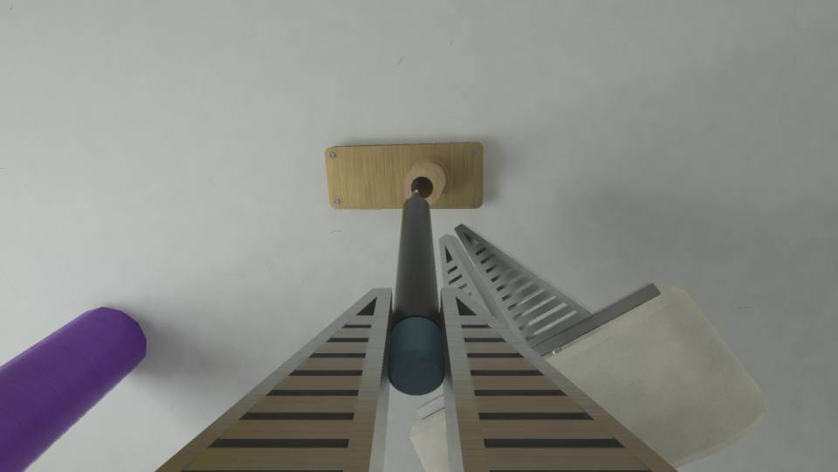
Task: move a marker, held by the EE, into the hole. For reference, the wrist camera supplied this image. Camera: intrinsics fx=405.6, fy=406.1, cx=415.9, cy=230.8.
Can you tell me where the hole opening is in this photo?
(422, 187)
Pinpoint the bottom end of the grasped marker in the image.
(416, 191)
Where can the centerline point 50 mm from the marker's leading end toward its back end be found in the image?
(416, 225)
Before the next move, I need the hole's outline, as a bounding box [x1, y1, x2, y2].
[410, 176, 433, 198]
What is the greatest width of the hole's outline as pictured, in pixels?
23 px
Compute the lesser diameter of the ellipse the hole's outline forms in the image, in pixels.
22 px
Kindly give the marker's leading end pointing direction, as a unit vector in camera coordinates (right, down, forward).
[0.00, -0.38, 0.93]
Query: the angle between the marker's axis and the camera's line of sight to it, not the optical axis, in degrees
17 degrees
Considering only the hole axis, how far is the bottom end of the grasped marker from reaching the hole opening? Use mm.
Can't tell exactly when looking along the axis: about 15 to 40 mm. A side view would help.
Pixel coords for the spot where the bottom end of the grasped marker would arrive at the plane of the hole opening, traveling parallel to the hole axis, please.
(421, 184)
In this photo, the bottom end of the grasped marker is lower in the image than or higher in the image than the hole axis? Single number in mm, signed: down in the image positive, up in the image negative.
-2
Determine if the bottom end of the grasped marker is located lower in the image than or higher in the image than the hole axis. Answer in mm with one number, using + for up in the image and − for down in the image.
2
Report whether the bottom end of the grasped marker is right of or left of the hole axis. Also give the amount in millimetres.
0 mm
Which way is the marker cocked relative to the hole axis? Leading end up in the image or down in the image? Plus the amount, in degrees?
Up, 6 degrees
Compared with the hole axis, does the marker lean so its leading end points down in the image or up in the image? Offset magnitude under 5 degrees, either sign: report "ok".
Up
